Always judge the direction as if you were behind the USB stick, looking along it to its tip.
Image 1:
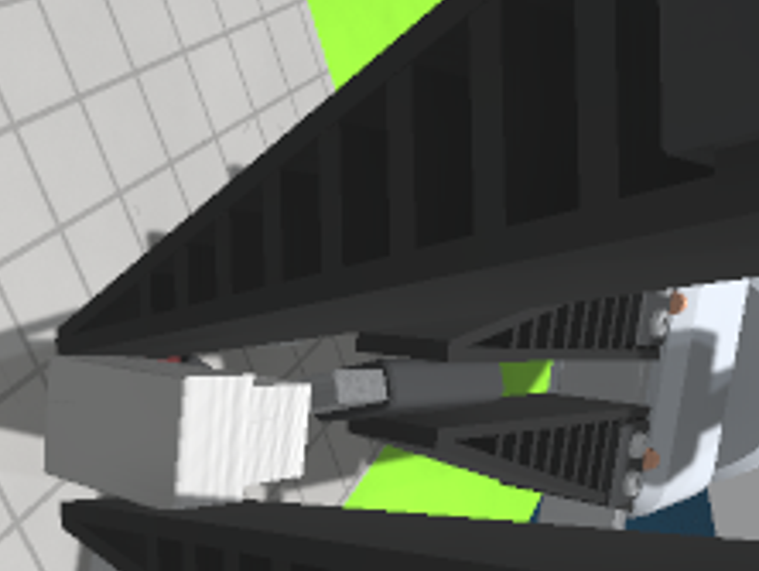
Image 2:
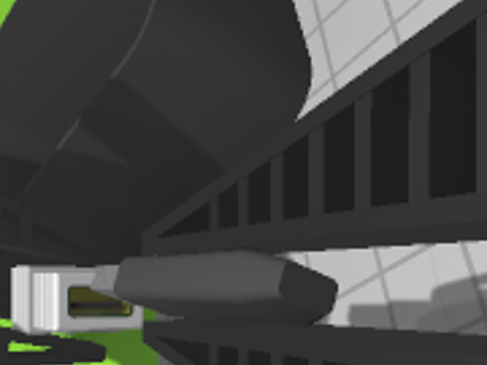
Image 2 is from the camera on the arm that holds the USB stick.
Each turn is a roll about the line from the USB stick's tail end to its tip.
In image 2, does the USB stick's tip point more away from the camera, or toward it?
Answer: Away
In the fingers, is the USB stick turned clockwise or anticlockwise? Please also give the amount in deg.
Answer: Clockwise, 18 degrees
